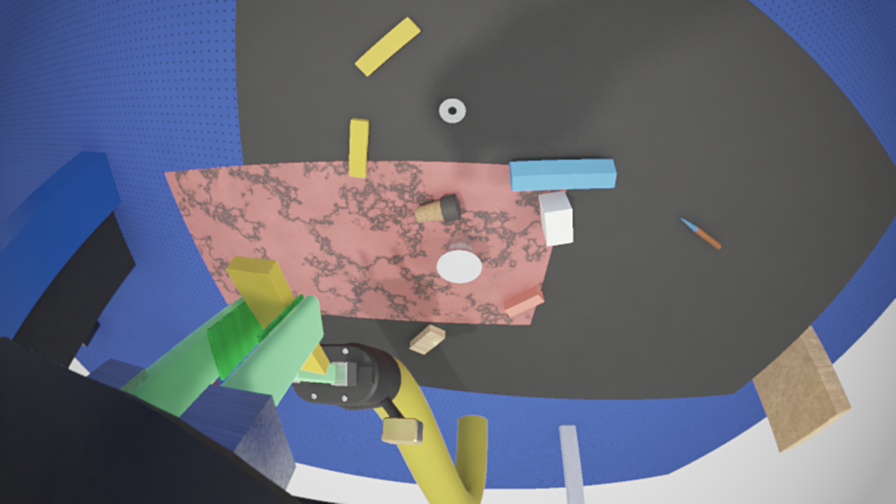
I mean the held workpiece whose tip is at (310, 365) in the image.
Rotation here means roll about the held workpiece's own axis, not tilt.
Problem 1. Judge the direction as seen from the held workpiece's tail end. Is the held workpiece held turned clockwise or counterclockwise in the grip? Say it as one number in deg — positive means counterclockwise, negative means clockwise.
-7
